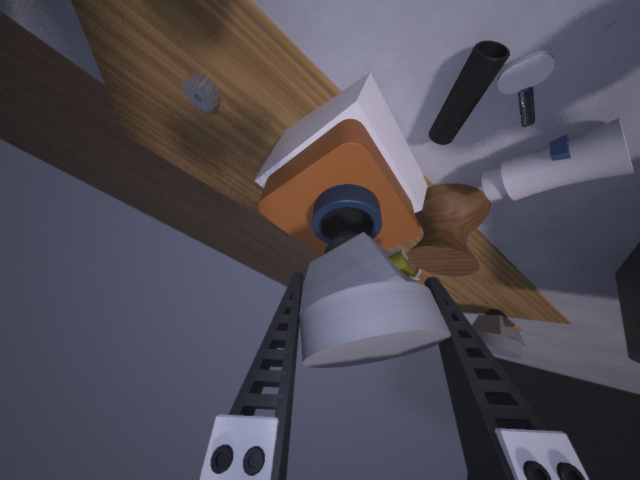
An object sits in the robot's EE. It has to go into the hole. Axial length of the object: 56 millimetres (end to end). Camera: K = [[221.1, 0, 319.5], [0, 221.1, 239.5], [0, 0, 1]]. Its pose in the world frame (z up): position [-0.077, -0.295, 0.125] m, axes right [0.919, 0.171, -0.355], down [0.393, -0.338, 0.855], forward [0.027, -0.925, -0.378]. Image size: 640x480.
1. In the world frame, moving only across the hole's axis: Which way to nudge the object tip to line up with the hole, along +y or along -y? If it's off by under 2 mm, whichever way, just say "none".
+y

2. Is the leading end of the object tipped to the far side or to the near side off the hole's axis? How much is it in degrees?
2 deg to the near side

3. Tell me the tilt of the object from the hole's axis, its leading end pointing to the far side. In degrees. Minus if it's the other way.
-2

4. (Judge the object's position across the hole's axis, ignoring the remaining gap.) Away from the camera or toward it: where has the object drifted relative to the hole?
Away from it

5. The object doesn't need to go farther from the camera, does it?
No, it doesn't.

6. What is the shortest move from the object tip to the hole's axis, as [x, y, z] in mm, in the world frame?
[-0.6, 3.0, -0.8]

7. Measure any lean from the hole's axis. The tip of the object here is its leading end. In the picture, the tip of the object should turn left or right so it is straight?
right

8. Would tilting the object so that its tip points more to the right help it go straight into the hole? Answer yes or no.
yes

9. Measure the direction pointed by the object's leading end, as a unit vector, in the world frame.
[-0.42, -0.31, -0.85]
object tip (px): x=345, y=239
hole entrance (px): x=346, y=227
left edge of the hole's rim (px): x=321, y=227
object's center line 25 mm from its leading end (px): x=356, y=281
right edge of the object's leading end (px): x=357, y=237
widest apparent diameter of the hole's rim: 51 px
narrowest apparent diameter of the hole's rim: 34 px
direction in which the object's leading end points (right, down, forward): [-0.14, -0.79, 0.60]
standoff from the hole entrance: 5.8 mm
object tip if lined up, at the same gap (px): x=346, y=235
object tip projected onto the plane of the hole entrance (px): x=345, y=231
